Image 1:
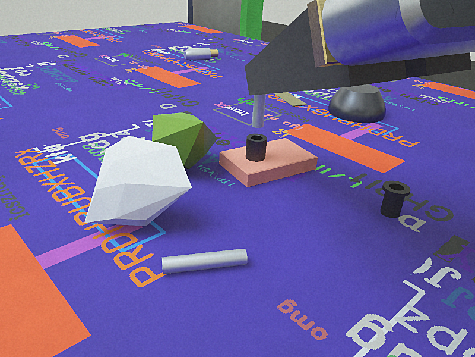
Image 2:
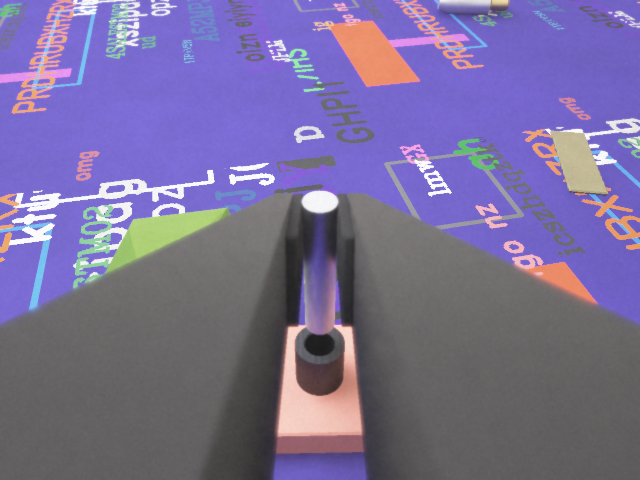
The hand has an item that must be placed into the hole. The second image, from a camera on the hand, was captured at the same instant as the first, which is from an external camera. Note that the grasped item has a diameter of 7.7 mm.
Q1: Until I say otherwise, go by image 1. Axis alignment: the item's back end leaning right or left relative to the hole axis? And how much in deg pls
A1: 0°

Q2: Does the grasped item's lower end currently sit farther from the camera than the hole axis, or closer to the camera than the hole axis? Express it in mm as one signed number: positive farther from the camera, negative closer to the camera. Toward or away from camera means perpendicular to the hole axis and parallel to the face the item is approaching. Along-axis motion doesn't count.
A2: 0
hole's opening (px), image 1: [256, 137]
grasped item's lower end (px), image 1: [257, 125]
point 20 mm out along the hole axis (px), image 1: [258, 109]
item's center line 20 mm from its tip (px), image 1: [259, 96]
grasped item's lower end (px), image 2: [319, 323]
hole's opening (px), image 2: [319, 343]
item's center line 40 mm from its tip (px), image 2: [319, 201]
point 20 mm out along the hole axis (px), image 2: [320, 292]
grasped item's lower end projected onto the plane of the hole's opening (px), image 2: [319, 343]
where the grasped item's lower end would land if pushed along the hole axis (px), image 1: [256, 137]

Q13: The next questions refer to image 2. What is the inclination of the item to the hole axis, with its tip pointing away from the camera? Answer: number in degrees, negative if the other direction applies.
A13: 0
